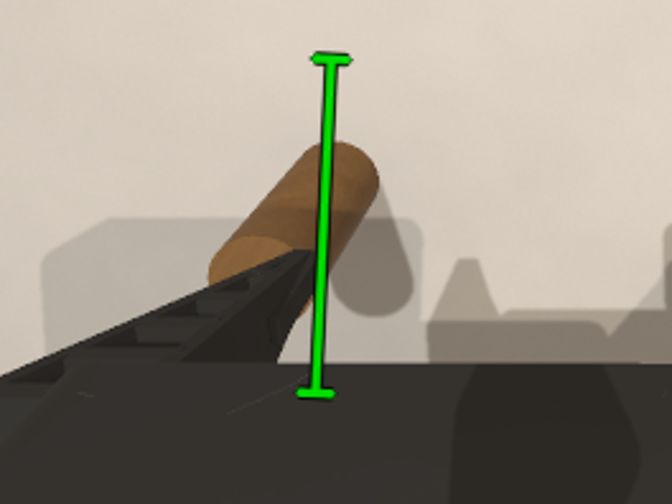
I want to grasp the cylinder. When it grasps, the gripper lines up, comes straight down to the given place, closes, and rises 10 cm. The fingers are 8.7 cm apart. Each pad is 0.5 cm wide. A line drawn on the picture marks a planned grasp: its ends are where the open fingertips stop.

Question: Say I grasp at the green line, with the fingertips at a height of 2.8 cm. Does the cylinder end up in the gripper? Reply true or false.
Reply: true
